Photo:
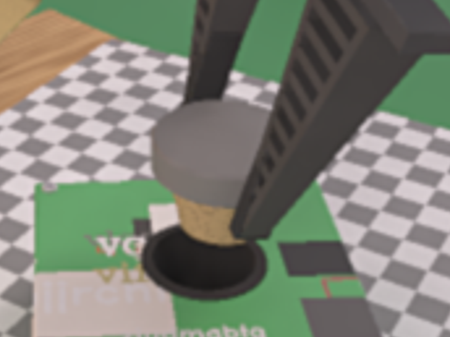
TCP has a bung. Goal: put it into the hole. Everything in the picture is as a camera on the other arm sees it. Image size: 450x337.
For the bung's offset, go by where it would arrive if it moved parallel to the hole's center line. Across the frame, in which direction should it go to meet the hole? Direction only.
left
